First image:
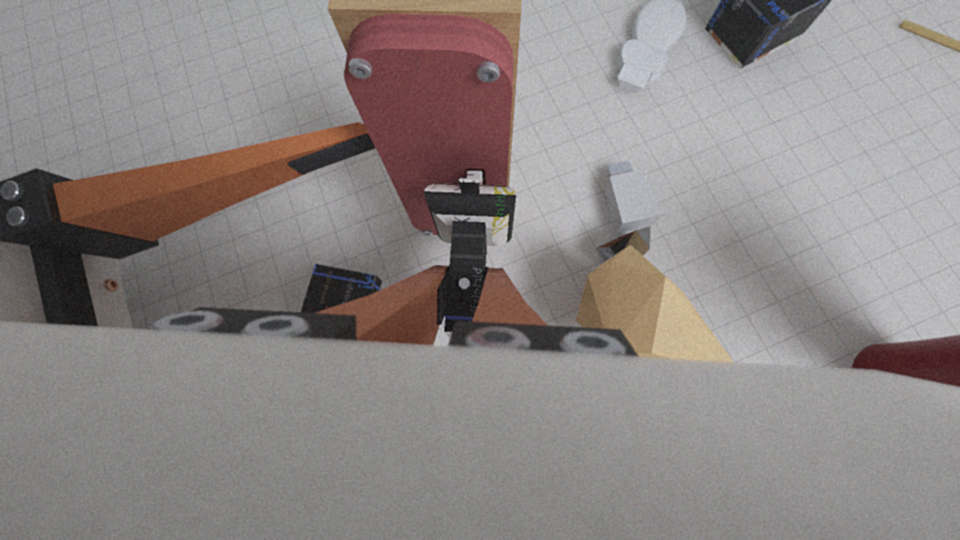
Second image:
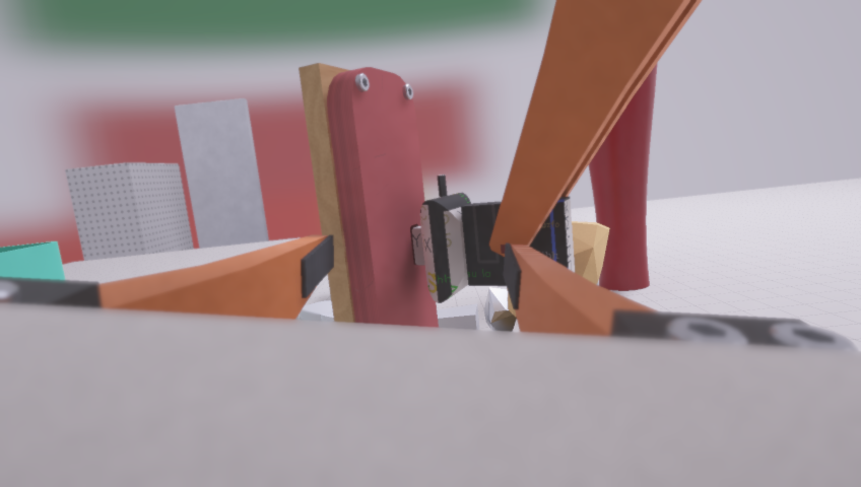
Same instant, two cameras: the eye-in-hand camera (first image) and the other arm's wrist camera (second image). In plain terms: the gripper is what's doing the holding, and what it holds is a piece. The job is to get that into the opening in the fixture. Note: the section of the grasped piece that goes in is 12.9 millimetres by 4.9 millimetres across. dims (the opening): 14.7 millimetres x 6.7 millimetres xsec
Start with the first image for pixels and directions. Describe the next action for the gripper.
It's lined up and straight, so push it straight in.
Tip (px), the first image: (475, 179)
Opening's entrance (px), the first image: (475, 179)
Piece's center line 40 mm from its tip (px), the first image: (467, 299)
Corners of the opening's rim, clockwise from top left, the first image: (463, 168), (485, 169), (486, 189), (466, 189)
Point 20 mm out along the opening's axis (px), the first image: (471, 237)
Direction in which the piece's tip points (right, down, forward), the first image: [0.06, -0.96, 0.27]
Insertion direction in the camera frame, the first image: [0.06, -0.96, 0.27]
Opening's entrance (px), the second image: (416, 245)
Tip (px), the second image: (416, 245)
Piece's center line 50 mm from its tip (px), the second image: (564, 241)
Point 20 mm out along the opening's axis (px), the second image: (470, 243)
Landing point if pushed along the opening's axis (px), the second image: (416, 245)
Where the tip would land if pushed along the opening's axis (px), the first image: (475, 179)
